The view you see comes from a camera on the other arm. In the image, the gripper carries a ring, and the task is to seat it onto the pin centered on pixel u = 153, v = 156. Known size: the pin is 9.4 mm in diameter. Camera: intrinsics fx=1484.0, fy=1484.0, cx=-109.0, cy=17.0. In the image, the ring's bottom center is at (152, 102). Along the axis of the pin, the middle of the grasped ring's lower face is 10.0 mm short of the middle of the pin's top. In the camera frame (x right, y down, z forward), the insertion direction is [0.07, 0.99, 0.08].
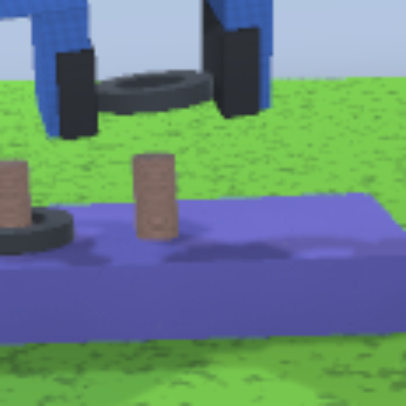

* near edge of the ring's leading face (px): (153, 113)
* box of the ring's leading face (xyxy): [91, 90, 214, 115]
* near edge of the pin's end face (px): (153, 160)
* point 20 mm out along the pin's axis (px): (147, 65)
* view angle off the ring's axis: 80 degrees
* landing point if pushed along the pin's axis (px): (154, 145)
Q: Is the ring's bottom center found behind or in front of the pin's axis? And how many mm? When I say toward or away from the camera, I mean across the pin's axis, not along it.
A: Can't tell exactly from this view: probably between 0.0 mm and 19.0 mm behind. A closer look or another angle would help.
